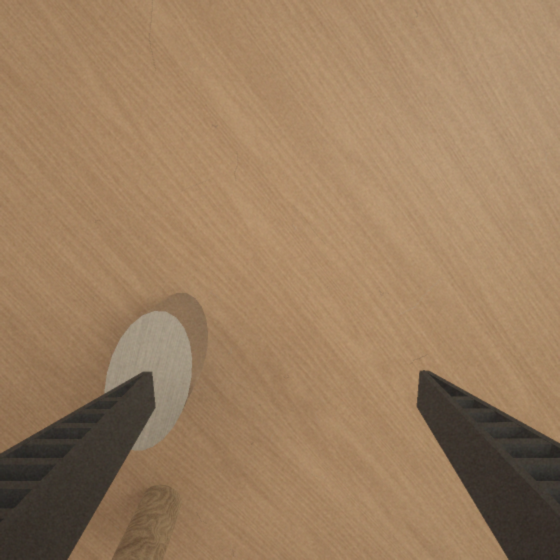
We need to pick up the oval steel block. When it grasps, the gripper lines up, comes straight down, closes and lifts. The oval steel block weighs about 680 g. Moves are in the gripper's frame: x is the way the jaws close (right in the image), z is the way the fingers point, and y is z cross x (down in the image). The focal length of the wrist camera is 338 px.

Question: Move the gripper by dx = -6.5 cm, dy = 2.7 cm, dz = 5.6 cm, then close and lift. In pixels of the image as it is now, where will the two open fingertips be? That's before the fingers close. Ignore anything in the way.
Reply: [79, 380] and [254, 379]

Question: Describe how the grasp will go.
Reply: It's held firmly, and lifts cleanly.
